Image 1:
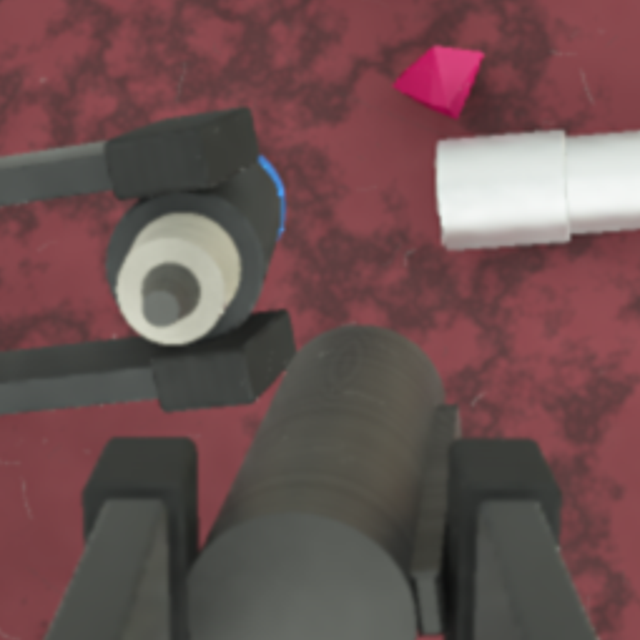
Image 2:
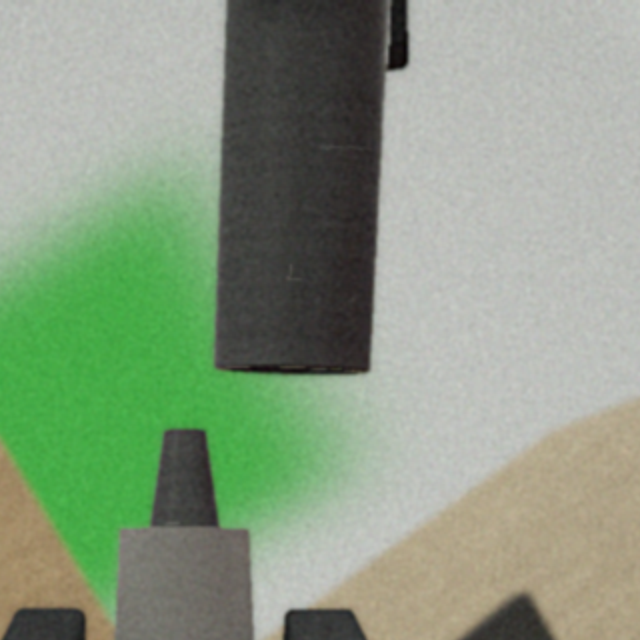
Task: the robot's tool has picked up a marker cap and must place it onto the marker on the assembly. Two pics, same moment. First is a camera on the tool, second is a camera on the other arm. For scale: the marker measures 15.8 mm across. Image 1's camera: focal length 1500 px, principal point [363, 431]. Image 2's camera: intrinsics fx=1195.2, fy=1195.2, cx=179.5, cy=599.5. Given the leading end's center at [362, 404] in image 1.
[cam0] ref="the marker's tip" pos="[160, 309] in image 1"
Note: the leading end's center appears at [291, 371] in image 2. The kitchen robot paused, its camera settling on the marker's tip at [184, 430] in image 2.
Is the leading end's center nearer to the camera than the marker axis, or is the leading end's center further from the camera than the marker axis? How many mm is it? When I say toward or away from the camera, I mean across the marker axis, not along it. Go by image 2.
24.0 mm further
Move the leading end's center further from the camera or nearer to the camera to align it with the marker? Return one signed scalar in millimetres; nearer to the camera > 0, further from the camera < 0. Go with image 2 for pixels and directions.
+24.0
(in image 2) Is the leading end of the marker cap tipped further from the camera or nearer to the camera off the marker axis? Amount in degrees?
6 deg further
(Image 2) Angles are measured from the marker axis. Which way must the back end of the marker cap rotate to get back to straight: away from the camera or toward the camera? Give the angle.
Away from the camera, 6°
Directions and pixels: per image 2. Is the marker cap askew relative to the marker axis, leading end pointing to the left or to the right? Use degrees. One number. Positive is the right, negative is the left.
-2
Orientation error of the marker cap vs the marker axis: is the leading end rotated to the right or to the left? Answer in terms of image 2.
Left
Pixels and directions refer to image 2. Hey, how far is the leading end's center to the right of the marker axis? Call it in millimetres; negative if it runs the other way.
+12.5
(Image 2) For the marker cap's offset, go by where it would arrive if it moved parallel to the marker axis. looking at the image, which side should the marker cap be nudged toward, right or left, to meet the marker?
left
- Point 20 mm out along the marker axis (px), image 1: [137, 348]
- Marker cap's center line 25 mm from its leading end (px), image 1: [339, 480]
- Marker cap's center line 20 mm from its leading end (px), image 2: [298, 209]
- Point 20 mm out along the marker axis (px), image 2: [185, 244]
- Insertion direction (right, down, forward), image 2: [0.00, 1.00, 0.03]
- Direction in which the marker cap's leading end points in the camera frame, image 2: [-0.03, 0.99, 0.13]
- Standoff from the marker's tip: 10.0 mm
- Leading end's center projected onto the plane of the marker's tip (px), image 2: [291, 450]
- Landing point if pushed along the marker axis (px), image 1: [362, 382]
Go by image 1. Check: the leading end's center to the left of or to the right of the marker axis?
Right
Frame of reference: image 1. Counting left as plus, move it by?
25.3 mm
